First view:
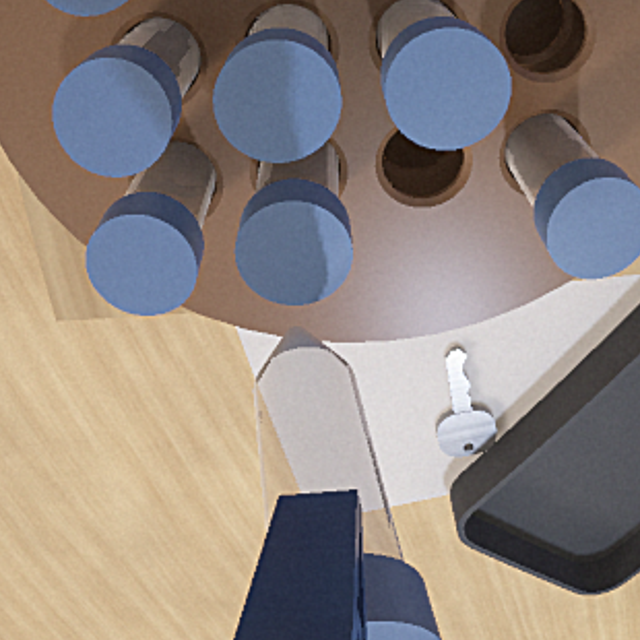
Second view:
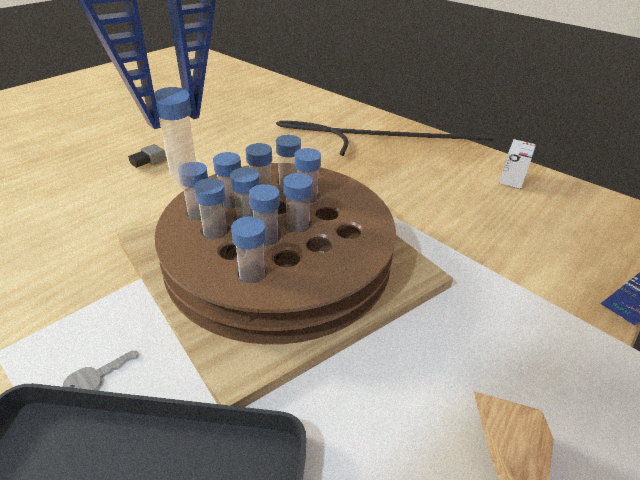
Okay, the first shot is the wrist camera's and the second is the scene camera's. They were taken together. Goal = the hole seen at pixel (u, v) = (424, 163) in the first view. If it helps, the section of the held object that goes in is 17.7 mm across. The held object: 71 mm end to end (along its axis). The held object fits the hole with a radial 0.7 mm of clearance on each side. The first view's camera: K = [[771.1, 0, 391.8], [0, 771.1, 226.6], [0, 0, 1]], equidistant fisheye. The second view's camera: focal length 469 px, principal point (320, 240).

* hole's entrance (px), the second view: (232, 249)
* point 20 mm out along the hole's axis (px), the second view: (230, 227)
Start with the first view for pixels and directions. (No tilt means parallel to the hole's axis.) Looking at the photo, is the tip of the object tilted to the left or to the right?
To the left.
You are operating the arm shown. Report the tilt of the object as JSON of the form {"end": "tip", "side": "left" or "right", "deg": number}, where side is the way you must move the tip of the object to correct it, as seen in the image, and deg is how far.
{"end": "tip", "side": "right", "deg": 6}
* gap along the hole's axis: 4.13 cm
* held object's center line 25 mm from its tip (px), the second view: (181, 159)
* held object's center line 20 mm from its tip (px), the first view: (307, 404)
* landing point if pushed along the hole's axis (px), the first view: (300, 236)
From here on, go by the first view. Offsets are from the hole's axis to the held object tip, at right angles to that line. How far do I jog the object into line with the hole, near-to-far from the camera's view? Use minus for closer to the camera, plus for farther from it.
-14.5 mm
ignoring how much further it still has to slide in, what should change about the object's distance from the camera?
make it closer
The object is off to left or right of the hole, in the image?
Left
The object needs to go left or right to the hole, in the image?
Right
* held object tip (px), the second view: (186, 189)
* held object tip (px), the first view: (296, 335)
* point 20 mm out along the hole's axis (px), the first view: (436, 199)
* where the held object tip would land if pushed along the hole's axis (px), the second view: (194, 236)
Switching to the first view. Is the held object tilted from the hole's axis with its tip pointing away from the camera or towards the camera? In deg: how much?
2° towards
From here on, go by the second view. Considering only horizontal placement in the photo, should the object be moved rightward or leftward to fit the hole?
It should be moved rightward.
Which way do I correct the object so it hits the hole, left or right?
right
